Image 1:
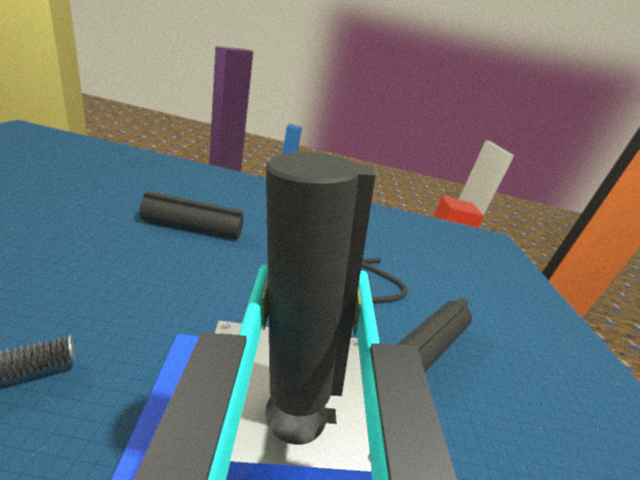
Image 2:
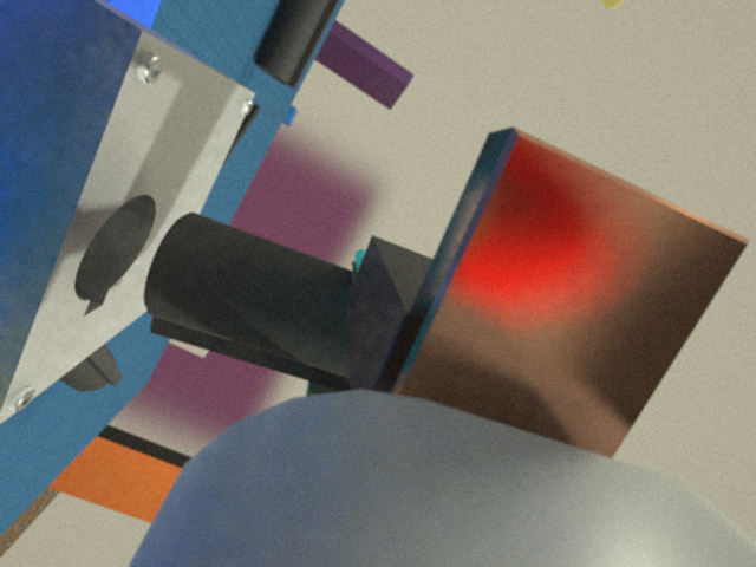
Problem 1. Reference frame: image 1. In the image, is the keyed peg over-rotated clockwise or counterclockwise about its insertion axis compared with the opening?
clockwise

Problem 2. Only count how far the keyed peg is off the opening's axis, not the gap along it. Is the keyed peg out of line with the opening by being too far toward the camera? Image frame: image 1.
No

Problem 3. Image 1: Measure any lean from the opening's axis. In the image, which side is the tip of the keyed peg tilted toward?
Right

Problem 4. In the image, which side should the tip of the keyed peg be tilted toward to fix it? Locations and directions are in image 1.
Left

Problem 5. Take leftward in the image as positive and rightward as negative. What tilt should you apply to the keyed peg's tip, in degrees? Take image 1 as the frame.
8°
